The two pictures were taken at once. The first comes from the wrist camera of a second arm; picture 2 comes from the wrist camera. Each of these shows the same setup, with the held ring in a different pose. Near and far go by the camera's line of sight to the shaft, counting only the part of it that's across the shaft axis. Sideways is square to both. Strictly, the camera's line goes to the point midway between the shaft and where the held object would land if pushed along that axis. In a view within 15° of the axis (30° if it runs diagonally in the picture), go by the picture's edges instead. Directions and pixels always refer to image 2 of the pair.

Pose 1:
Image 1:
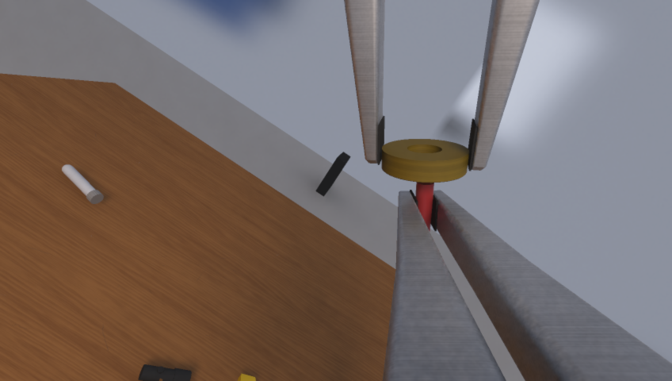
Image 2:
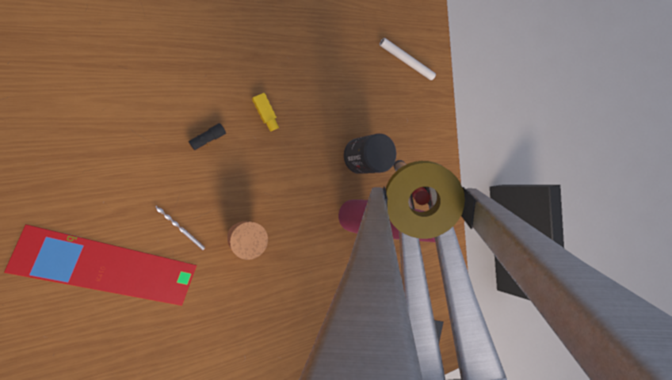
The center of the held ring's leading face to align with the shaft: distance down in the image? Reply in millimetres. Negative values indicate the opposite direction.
1.5
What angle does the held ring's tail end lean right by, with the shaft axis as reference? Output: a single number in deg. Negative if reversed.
0
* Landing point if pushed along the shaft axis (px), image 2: [419, 194]

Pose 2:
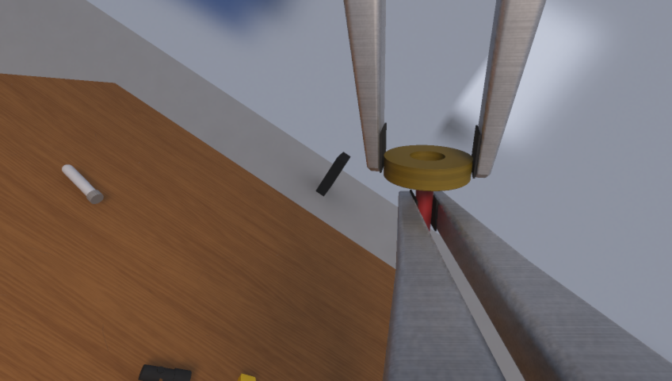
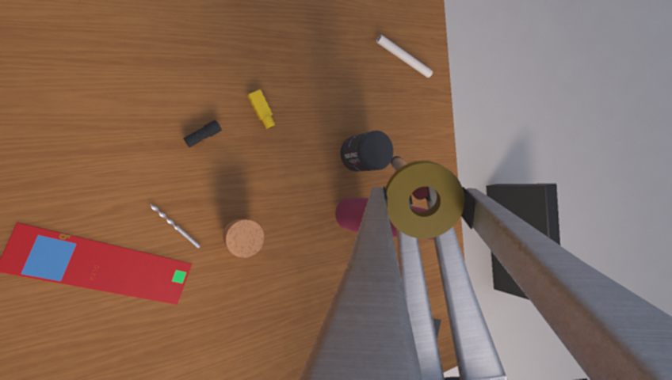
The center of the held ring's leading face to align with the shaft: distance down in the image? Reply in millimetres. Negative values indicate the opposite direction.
-1.5
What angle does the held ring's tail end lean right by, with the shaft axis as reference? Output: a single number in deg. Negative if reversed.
0
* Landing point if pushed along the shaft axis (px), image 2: [420, 195]

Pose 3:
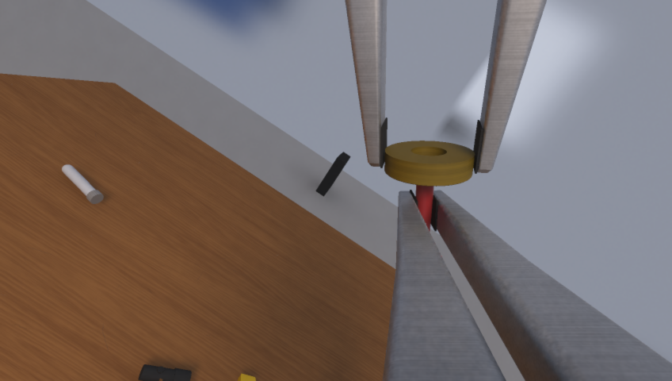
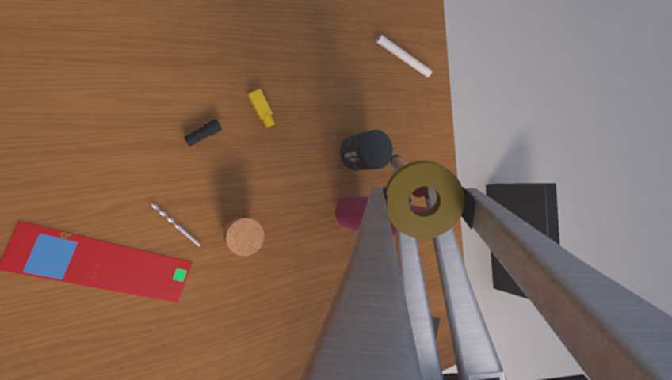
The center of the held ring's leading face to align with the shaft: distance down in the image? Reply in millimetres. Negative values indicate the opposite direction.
-2.0
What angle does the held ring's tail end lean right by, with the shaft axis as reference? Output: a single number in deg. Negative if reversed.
0
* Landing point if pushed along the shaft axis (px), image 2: [419, 194]

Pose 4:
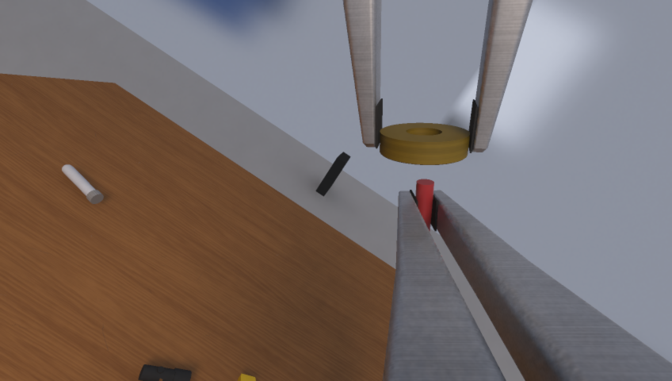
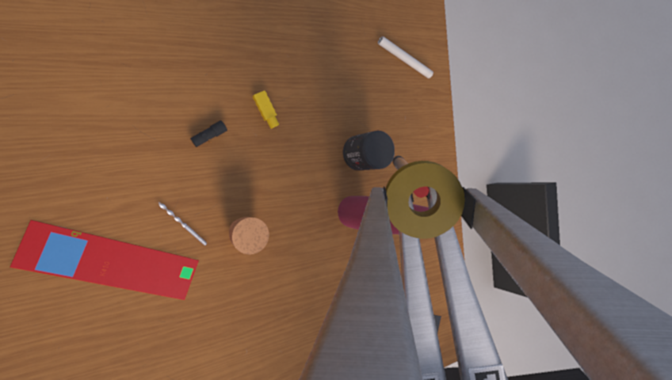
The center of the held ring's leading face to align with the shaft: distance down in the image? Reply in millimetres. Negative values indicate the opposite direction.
-0.3
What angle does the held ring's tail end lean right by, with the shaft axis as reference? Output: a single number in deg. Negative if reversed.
0
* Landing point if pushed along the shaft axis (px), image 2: [417, 191]

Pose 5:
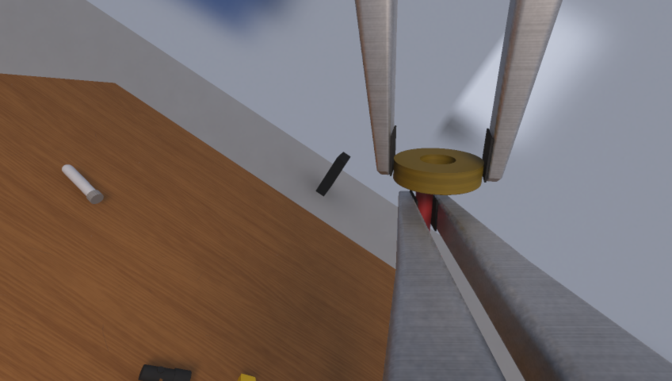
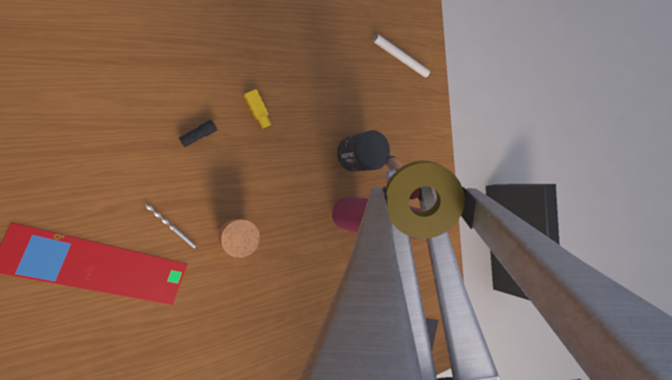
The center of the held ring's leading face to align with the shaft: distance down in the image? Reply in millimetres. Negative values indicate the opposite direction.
-1.9
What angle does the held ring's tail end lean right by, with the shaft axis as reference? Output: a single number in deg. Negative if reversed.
0
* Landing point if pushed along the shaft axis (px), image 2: [420, 196]

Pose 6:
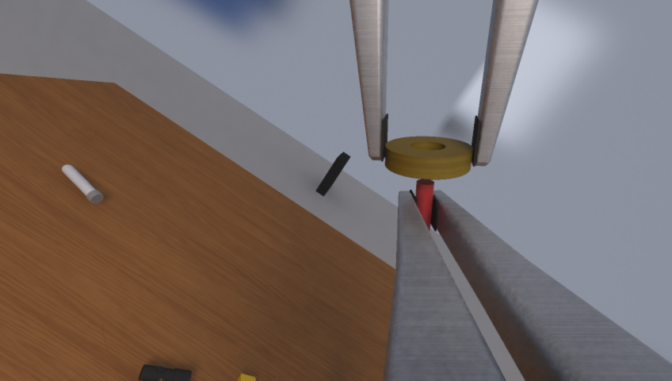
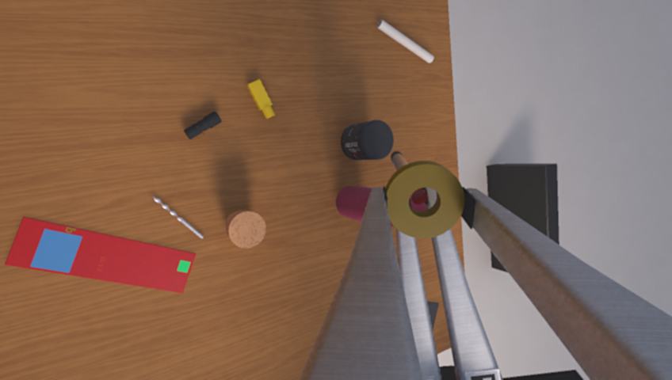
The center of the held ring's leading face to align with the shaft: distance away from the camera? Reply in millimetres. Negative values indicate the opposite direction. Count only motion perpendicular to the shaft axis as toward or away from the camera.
1.8
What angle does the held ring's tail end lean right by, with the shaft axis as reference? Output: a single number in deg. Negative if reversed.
0
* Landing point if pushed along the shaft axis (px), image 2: [419, 193]
